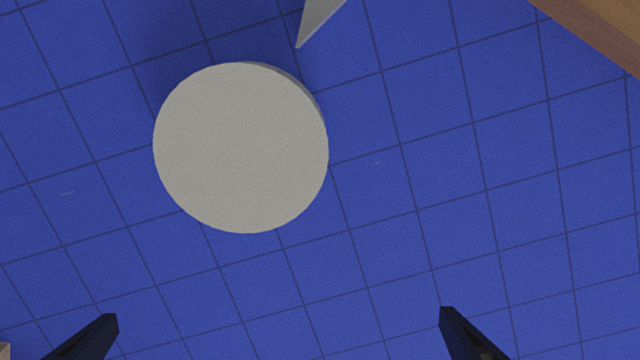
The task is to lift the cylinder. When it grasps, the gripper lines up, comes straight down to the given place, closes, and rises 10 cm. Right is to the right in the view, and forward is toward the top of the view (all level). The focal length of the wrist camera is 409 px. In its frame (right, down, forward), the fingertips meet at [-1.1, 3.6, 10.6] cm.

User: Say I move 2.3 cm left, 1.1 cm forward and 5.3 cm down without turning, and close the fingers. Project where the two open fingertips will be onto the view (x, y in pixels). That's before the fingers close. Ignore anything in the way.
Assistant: [114, 207] and [337, 203]

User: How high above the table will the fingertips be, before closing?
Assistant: 1.6 cm

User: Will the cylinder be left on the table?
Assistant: Yes
